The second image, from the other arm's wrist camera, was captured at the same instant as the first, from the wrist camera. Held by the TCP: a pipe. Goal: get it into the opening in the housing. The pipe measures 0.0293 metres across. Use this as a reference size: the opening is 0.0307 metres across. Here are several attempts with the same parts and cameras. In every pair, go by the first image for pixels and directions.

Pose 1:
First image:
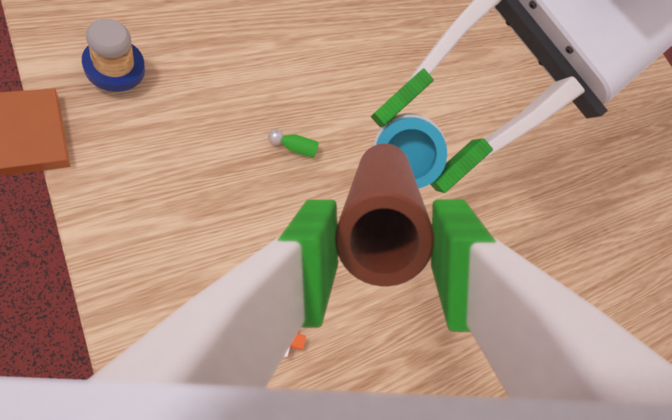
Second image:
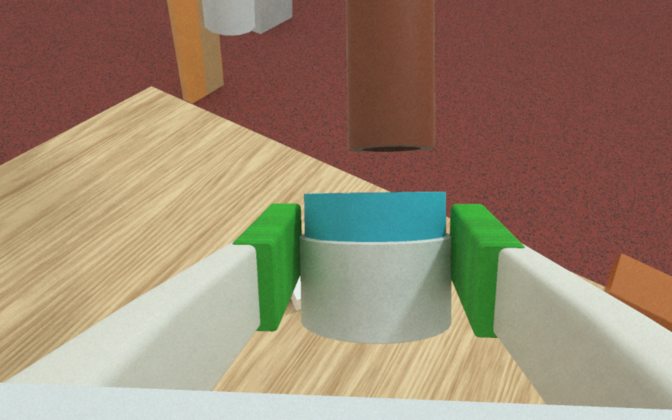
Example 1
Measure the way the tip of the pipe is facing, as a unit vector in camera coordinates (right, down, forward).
[0.10, -0.25, 0.96]

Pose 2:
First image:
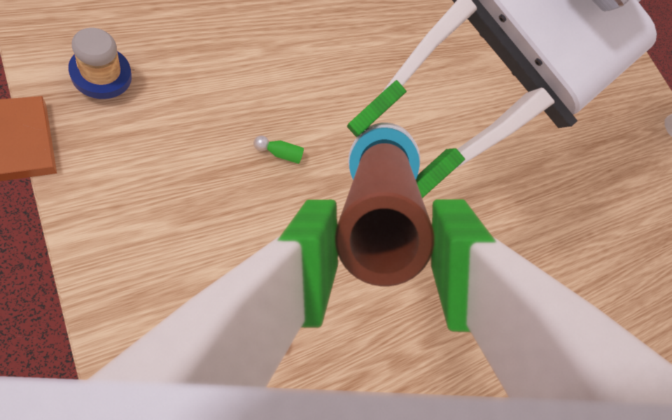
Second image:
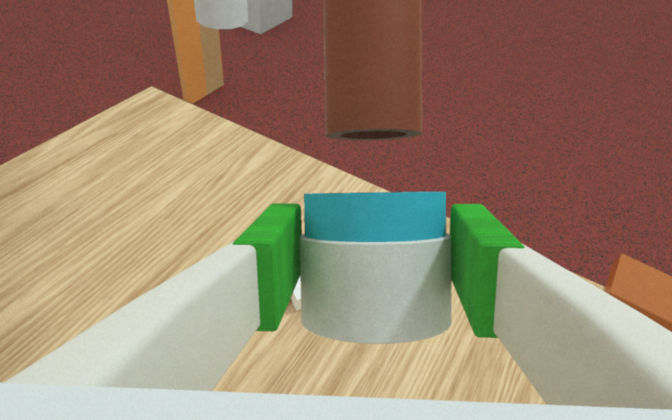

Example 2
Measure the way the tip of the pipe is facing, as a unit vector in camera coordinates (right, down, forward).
[0.10, -0.25, 0.96]

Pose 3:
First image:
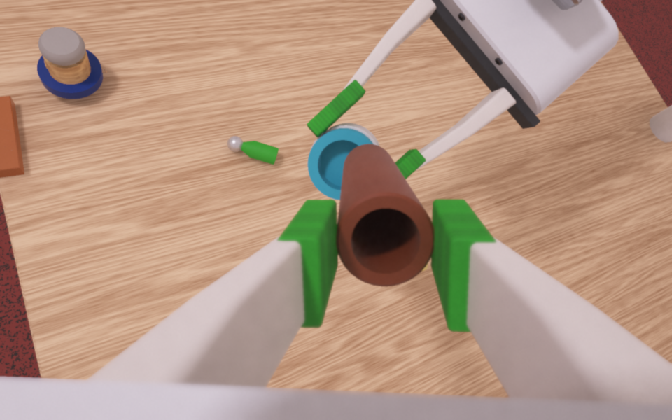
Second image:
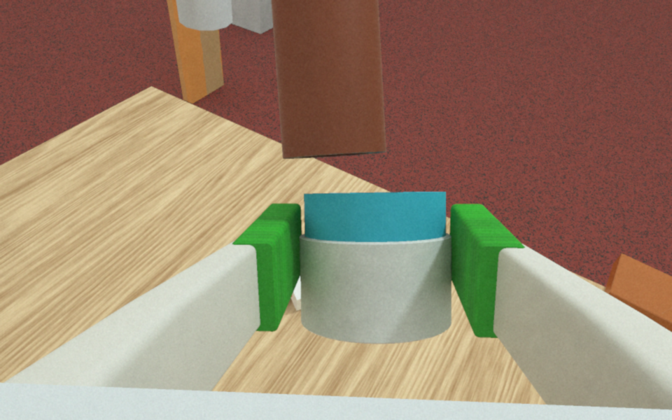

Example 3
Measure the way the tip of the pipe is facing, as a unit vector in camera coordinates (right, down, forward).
[0.03, -0.24, 0.97]

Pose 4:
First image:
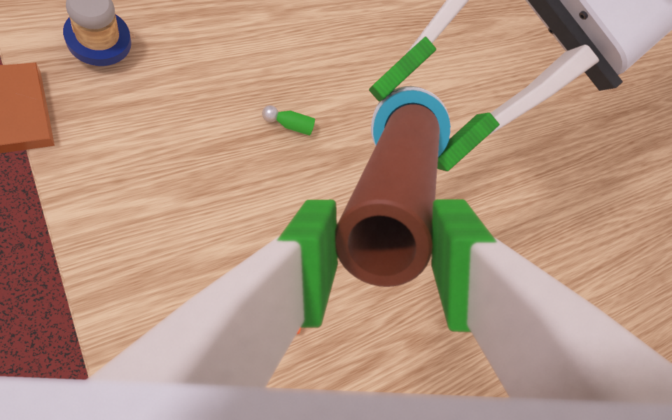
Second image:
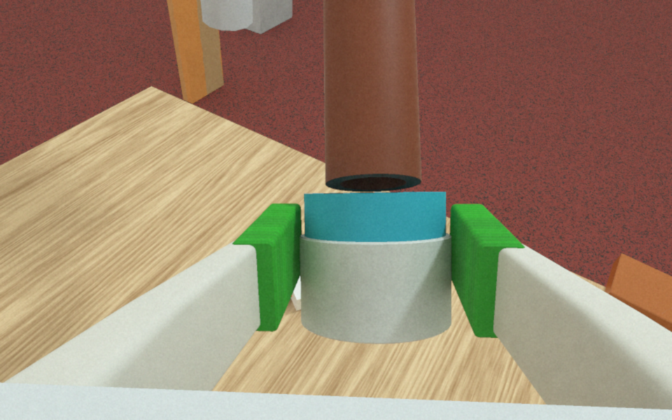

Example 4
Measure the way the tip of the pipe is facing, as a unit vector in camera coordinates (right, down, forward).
[0.22, -0.41, 0.89]
